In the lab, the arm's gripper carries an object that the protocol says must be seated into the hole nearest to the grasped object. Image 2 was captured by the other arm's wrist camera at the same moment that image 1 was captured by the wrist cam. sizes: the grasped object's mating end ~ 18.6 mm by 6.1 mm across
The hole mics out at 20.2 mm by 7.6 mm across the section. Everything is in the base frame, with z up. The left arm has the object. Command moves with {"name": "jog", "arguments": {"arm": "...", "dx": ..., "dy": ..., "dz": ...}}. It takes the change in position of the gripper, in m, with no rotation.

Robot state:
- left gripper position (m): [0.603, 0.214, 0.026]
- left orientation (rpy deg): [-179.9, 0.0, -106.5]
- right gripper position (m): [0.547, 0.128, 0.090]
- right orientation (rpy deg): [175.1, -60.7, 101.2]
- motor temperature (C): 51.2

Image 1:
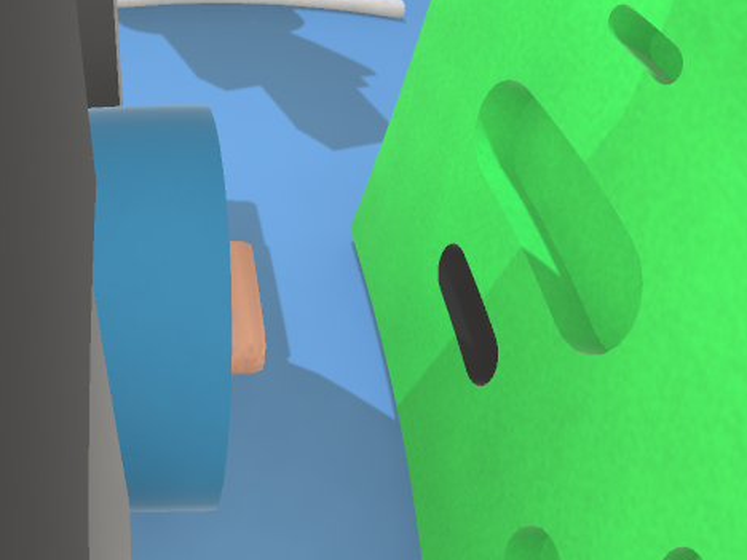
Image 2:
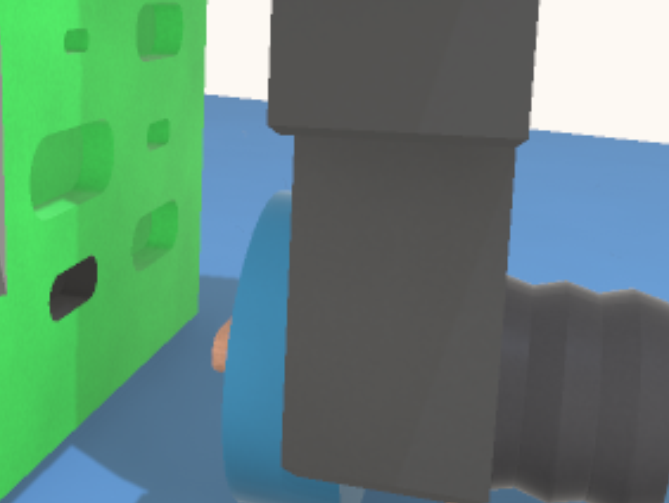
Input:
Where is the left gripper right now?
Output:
[0.603, 0.214, 0.026]
